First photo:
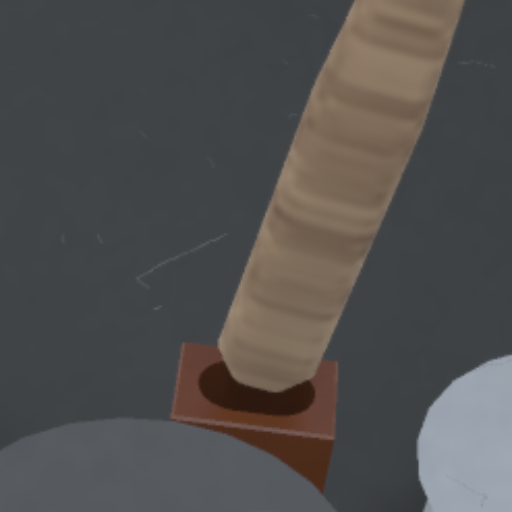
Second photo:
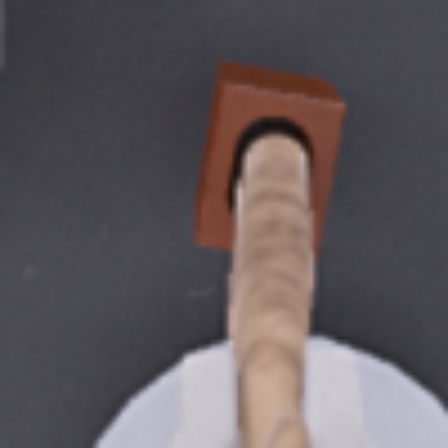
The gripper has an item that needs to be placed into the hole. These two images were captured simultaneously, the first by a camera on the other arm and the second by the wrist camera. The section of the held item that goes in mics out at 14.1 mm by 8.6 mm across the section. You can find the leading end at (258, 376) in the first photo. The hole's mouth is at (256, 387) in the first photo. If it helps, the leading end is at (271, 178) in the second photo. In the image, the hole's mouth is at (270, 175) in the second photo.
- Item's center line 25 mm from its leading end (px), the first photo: (316, 234)
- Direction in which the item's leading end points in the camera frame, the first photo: [-0.22, 0.64, 0.73]
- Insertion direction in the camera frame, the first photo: [-0.05, 0.69, 0.72]
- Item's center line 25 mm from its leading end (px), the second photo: (271, 240)
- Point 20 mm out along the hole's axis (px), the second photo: (277, 198)
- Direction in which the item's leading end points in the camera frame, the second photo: [-0.02, -0.42, 0.91]
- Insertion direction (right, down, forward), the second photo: [-0.07, -0.27, 0.96]
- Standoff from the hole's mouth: 2.0 mm
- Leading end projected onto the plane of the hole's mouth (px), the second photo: (271, 176)
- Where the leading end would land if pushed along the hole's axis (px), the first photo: (257, 387)
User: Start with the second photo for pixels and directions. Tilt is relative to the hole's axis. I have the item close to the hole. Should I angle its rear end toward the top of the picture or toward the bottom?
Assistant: Top
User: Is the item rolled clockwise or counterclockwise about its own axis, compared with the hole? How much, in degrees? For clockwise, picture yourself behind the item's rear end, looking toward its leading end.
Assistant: 0°
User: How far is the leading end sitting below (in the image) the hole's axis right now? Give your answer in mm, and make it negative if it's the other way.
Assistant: 0.1
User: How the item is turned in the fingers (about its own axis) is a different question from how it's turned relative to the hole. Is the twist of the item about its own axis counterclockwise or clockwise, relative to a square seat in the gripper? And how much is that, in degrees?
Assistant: 12° clockwise
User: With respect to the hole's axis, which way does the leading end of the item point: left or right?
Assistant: Right
